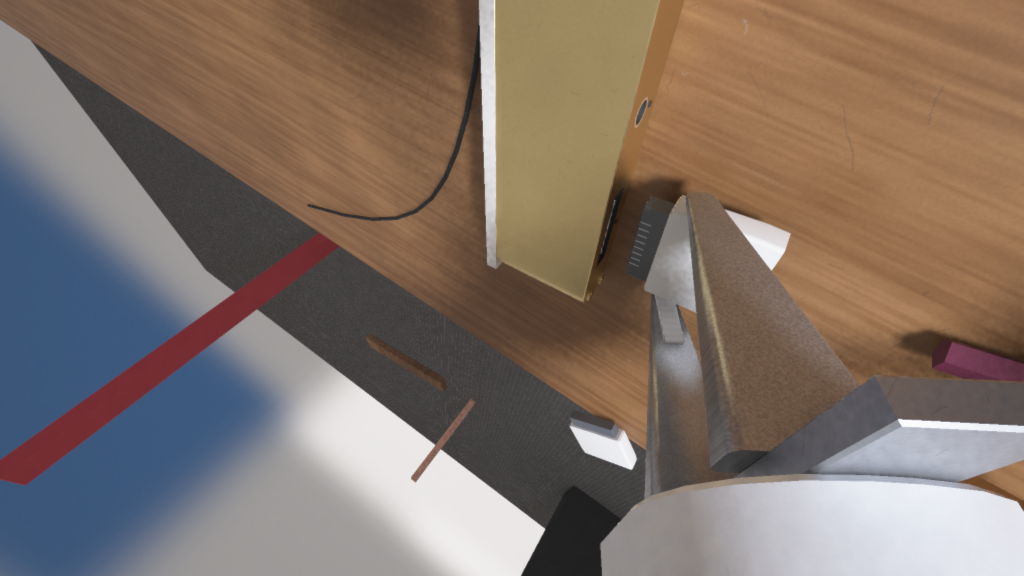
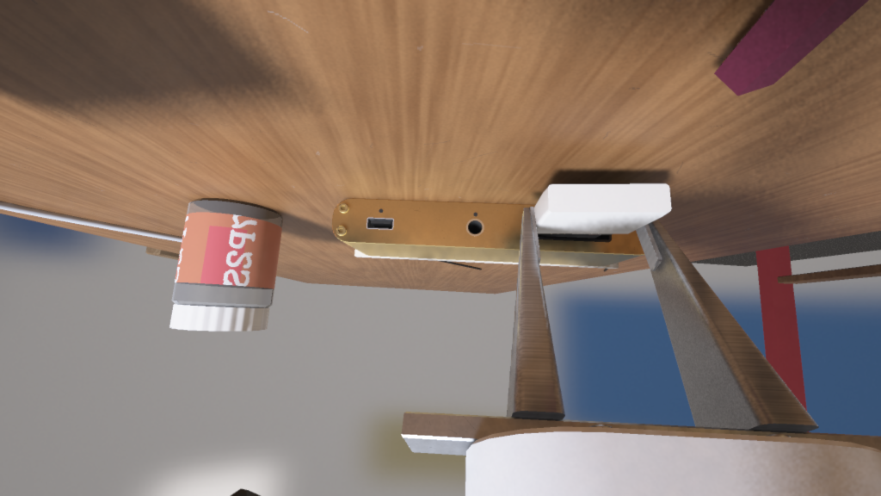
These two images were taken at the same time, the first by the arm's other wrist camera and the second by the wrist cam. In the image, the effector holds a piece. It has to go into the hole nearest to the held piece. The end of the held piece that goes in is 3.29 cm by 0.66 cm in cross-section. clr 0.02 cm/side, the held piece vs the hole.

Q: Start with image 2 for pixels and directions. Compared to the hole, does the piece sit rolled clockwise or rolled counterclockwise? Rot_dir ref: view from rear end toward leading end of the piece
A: Counterclockwise
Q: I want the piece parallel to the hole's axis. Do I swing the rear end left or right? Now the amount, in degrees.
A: 2° right
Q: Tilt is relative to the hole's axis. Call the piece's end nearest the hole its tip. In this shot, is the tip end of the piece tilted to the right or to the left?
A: It's tilted to the right.
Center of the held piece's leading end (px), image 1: (637,237)
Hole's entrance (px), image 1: (608,230)
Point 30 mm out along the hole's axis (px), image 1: (687,264)
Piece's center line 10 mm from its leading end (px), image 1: (664,247)
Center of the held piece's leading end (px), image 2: (573,227)
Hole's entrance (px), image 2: (572,231)
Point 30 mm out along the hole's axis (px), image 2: (597,214)
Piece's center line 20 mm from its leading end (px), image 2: (588,215)
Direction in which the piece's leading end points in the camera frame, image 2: [0.09, 0.17, 0.98]
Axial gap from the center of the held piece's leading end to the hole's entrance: 11 mm
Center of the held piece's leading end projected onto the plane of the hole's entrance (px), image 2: (566,232)
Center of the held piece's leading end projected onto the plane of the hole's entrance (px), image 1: (609,225)
